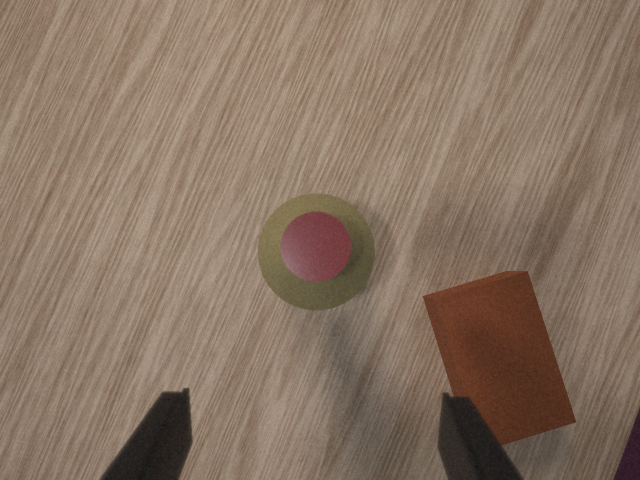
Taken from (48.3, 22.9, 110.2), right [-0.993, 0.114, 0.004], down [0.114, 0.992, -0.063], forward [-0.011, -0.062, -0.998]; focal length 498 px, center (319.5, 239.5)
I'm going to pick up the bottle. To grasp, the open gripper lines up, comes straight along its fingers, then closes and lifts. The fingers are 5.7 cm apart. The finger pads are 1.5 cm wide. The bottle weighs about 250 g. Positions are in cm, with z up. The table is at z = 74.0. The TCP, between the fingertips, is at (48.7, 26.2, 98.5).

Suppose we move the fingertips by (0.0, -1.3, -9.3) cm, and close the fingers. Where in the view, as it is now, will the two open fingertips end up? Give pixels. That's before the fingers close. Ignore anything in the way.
(245, 320) and (381, 322)

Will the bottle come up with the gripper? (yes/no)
no

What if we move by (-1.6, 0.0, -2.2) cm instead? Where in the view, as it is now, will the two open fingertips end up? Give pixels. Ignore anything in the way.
(269, 384) and (477, 388)

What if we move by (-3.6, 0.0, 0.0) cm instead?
(349, 396) and (596, 401)

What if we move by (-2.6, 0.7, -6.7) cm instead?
(310, 374) and (467, 377)

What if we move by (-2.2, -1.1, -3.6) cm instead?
(289, 334) and (476, 337)

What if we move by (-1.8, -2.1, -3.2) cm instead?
(271, 305) and (463, 309)
